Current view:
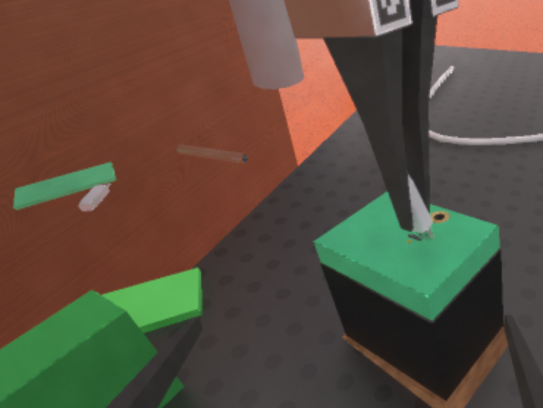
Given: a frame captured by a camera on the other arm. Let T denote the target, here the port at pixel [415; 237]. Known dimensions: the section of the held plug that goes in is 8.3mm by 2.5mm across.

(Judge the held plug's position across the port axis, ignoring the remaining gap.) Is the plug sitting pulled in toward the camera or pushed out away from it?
Pulled in toward the camera, 8.0 mm.

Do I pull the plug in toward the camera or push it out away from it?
Push it out away from the camera, 8.0 mm.

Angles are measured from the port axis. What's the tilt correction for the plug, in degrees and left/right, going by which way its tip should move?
15° left

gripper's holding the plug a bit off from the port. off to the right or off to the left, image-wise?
to the right
